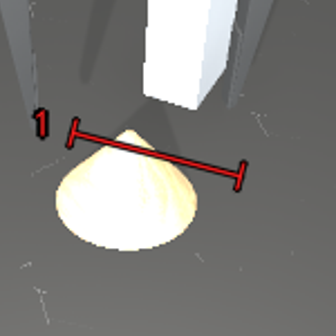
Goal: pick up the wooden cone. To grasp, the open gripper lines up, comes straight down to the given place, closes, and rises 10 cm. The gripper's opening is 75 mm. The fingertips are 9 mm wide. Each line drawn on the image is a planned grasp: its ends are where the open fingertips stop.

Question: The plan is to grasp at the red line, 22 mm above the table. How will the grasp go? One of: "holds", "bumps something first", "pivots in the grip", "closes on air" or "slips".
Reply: slips
